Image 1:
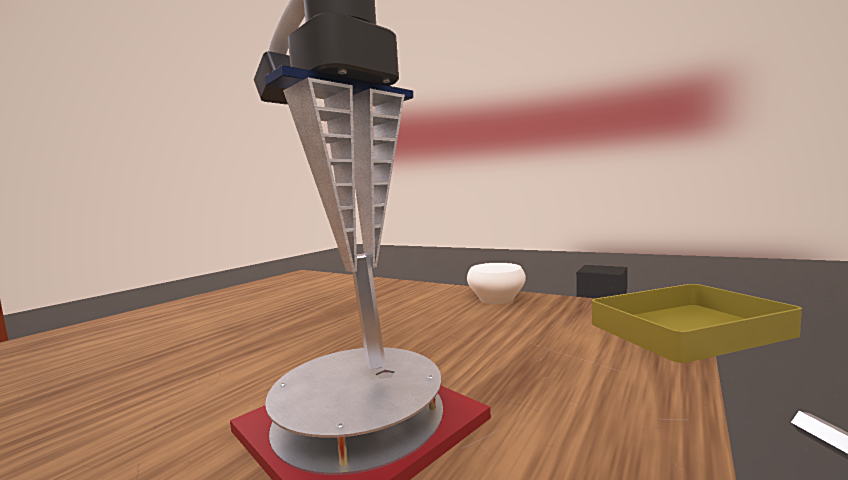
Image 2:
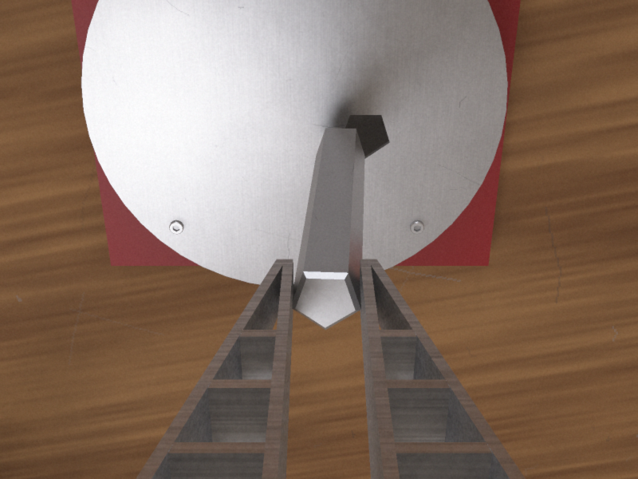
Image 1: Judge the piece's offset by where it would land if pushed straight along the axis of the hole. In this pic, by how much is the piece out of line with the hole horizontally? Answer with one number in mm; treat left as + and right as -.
+6.2 mm
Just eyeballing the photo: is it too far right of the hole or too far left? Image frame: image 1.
It's too far left.
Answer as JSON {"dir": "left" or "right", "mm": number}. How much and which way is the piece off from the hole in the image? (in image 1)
{"dir": "left", "mm": 6.2}
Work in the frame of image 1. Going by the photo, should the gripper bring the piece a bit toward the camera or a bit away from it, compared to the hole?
A bit away from the camera, 4.3 mm.
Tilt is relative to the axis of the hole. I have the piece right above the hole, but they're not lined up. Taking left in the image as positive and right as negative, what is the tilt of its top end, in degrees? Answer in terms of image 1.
3.8°
